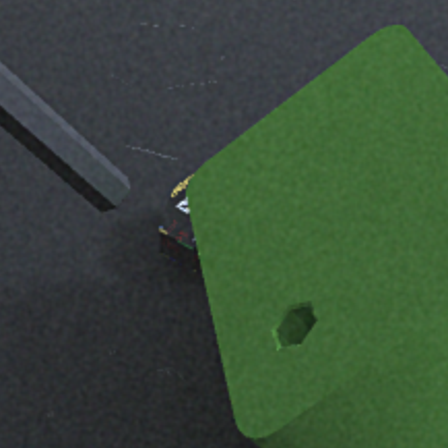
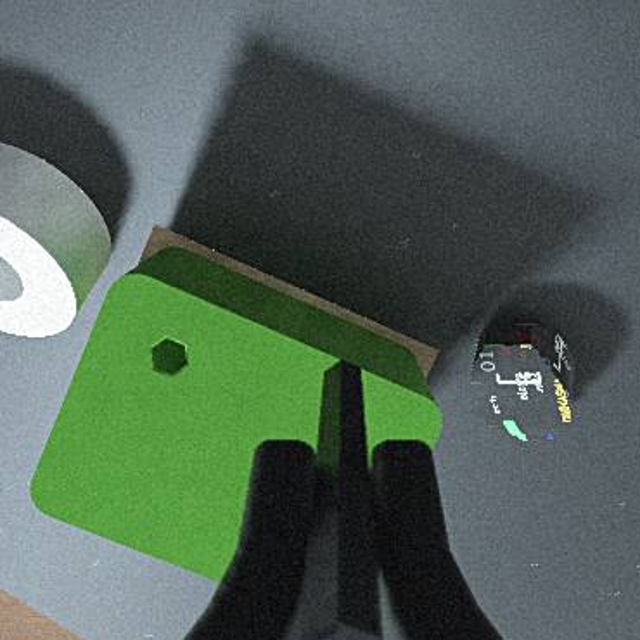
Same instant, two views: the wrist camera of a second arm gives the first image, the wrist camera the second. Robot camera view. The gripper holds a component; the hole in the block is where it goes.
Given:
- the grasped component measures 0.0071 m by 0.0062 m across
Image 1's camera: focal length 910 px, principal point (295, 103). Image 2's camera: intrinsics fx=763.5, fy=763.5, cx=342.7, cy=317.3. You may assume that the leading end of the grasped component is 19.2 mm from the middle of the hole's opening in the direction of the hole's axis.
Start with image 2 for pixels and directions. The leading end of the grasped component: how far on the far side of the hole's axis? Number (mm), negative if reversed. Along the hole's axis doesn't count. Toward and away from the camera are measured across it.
-11.1
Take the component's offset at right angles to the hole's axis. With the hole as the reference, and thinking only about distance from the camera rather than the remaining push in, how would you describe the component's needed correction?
Further from the camera
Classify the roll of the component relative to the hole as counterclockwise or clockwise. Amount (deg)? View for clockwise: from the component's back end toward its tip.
counterclockwise, 2°
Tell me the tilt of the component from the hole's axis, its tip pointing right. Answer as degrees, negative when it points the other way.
2
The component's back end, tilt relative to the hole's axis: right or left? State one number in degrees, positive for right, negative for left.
-2
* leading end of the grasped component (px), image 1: (116, 196)
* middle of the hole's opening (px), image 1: (294, 324)
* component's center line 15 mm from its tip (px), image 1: (52, 140)
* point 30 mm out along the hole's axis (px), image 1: (161, 200)
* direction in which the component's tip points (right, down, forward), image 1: [0.56, 0.64, 0.53]
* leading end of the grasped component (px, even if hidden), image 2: (343, 379)
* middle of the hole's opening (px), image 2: (168, 357)
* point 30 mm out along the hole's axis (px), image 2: (130, 412)
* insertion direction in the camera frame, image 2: [-0.03, -0.23, 0.97]
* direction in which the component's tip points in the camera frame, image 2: [0.00, -0.21, 0.98]
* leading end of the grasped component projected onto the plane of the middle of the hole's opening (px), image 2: (340, 348)
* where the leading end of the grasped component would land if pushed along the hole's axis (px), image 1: (190, 263)
